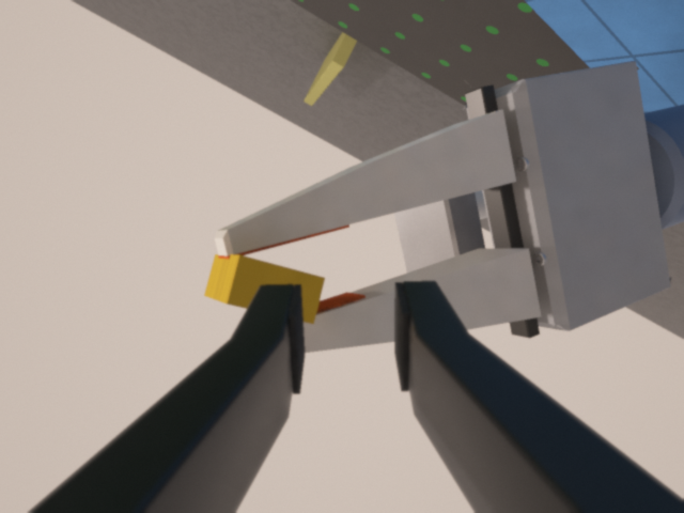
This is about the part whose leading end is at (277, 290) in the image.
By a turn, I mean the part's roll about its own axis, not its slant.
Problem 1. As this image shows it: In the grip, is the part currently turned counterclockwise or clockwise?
clockwise

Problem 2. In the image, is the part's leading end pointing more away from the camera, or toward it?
toward

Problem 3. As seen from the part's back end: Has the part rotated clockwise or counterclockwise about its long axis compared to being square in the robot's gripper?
counterclockwise
